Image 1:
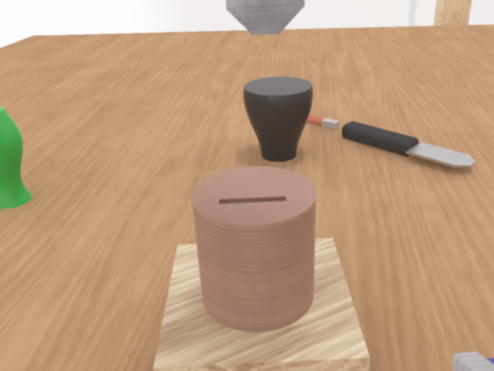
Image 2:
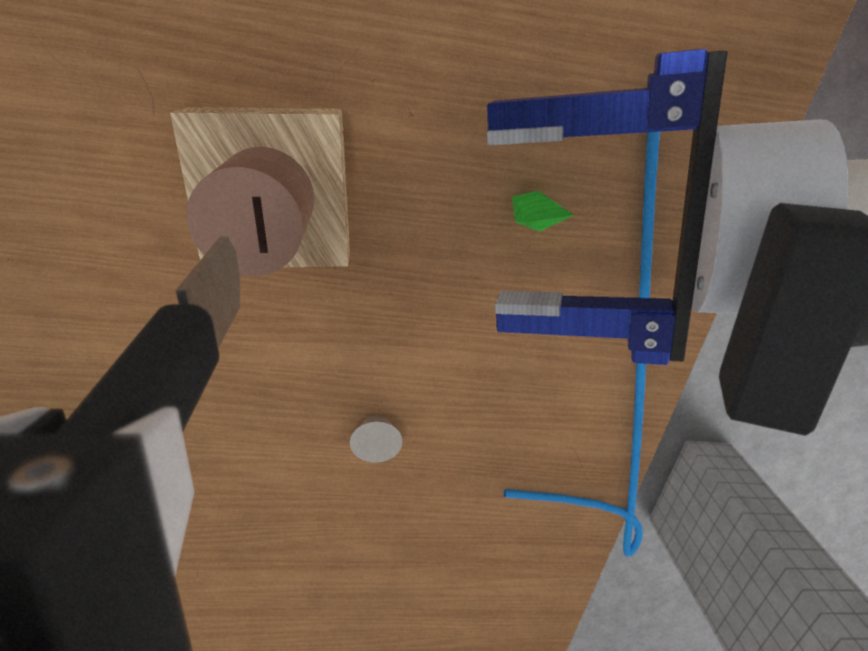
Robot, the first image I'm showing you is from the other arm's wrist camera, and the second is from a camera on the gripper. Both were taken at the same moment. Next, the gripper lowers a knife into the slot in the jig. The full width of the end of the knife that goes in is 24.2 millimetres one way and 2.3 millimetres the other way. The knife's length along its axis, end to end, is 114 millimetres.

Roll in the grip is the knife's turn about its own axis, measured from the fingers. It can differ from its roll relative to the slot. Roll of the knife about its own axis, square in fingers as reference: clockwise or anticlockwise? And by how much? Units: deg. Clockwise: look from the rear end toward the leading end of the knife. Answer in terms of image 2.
Clockwise, 1°
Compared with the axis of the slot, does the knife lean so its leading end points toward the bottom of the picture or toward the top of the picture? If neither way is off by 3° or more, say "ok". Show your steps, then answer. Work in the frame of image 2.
Leading end at (236, 263)
50 mm back along its center line: (187, 338)
If it were straight, that would be at (188, 338)
The difference has a component of 0.0 px toward the top of the picture
At about 3.66 px/mm, that's 0.0 / 3.66 = 0.0 mm
Its rear end leans asin(0.0 / 50) = 0° that way
=> ok
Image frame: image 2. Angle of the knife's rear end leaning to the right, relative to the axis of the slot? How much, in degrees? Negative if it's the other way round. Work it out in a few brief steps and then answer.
Leading end at (236, 263)
50 mm back along its center line: (187, 338)
If it were straight, that would be at (188, 338)
The difference has a component of 0.8 px to the left
At about 4.22 px/mm, that's 0.8 / 4.22 = 0.2 mm
Its rear end leans asin(0.2 / 50) = 0° that way
=> 0
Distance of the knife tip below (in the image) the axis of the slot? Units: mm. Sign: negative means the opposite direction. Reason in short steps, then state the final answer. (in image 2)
Leading end at (236, 263), slot at (260, 225)
Gap along the axis ≈ 62.3 mm
Pushed straight in, it lands at (270, 211)
Its miss has a component of 14.4 px toward the top of the picture
Scale that way ≈ 2.28 px/mm
Offset = 14.4 / 2.28 = 6.3 mm
=> -6.3
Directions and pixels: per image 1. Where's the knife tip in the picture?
(265, 34)
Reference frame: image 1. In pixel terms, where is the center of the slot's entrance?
(252, 200)
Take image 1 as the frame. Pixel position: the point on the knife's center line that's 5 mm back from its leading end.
(265, 17)
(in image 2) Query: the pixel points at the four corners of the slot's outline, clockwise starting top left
(251, 196), (260, 196), (268, 253), (259, 253)
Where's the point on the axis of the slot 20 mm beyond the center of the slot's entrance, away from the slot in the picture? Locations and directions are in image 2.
(250, 240)
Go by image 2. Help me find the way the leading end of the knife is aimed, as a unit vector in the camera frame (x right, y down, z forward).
[-0.09, -0.48, 0.88]
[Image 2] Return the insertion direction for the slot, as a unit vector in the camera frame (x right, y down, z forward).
[-0.09, -0.48, 0.88]
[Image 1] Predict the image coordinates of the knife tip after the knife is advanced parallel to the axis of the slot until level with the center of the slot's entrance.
(270, 205)
